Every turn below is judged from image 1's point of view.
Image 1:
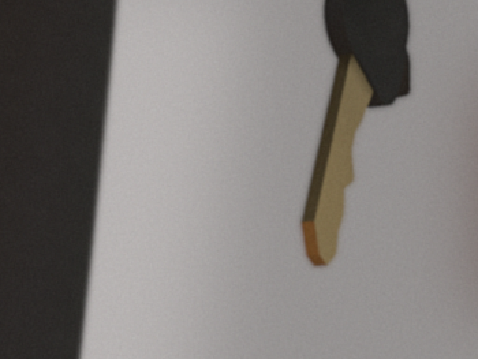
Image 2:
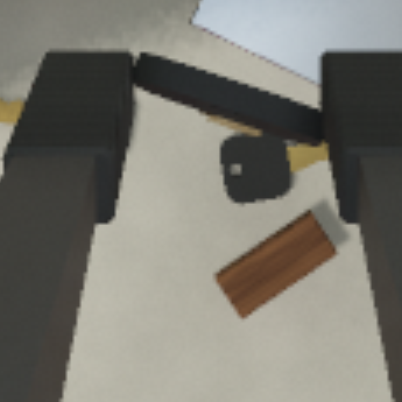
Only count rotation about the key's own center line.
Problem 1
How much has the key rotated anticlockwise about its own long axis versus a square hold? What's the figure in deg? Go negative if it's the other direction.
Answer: 18

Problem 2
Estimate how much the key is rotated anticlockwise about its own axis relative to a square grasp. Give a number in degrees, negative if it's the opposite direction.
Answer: 18
